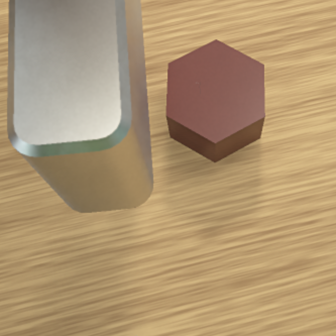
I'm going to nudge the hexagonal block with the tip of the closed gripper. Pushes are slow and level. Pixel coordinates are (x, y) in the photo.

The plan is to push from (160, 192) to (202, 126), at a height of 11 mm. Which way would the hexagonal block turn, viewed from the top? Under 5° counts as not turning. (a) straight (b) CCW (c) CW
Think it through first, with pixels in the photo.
In the photo, it goes mostly up.
The center of mass is at (215, 102).
The push's line passes through the center of mass.
Pushing up, through the center of mass, slides it with almost no turn.
Answer: a
